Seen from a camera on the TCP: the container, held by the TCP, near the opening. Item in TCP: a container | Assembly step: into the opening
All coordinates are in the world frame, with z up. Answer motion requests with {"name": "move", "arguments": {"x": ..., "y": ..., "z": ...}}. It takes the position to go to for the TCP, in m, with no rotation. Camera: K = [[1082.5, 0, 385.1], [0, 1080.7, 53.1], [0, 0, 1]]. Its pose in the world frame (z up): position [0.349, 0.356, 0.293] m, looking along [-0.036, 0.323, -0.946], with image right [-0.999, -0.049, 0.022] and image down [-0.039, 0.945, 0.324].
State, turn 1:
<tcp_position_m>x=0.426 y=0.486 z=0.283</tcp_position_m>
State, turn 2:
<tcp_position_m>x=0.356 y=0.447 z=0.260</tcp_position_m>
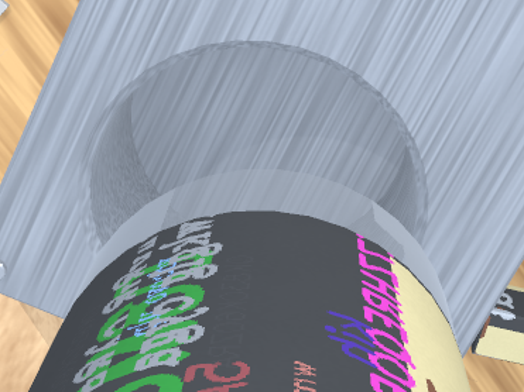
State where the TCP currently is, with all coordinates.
x=0.356 y=0.447 z=0.260
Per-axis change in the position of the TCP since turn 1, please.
x=-0.070 y=-0.039 z=-0.023
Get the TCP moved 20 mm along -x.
{"name": "move", "arguments": {"x": 0.336, "y": 0.447, "z": 0.260}}
